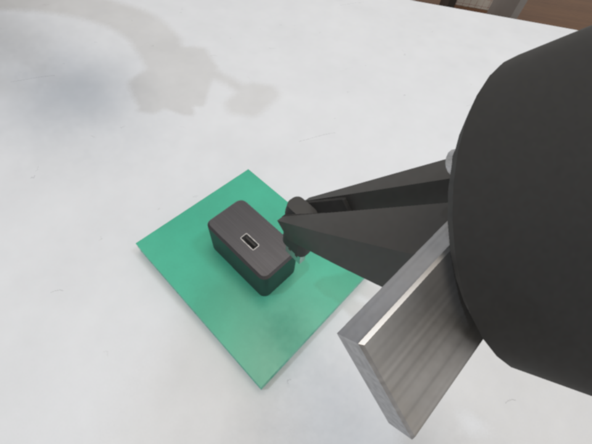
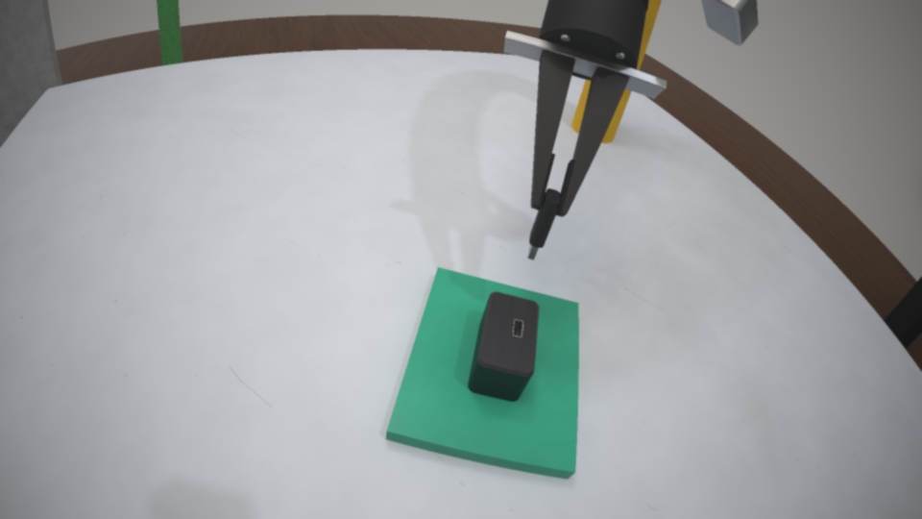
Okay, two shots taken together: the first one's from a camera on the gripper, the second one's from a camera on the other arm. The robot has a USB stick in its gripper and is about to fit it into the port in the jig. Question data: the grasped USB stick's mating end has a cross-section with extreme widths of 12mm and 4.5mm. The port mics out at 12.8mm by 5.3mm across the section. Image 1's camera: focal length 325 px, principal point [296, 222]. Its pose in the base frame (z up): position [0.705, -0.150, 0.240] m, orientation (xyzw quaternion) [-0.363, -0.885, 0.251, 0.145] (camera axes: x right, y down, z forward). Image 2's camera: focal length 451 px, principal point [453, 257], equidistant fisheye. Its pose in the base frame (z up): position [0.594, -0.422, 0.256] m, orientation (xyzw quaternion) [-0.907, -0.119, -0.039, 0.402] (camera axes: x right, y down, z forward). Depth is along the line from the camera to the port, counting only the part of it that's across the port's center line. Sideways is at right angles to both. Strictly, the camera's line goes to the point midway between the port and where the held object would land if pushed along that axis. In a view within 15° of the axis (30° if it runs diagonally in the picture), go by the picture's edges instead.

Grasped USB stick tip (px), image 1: [295, 254]
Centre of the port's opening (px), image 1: [249, 241]
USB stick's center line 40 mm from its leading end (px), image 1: [301, 215]
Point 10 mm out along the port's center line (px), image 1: [249, 234]
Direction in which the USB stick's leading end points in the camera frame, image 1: [-0.08, 0.55, 0.83]
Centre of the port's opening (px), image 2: [518, 328]
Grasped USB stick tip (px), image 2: [531, 253]
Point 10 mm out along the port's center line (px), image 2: [522, 318]
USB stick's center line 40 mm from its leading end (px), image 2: [550, 203]
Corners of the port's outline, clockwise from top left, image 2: [515, 319], [523, 321], [521, 337], [513, 335]
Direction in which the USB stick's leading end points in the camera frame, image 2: [-0.17, 0.72, 0.67]
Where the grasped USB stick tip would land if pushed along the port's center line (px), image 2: [519, 285]
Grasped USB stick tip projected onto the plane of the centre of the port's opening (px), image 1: [291, 276]

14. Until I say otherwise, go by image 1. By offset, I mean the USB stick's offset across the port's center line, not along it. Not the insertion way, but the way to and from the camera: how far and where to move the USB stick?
25.3 mm farther from the camera

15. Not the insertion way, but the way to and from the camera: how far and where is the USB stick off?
25.3 mm too close to the camera
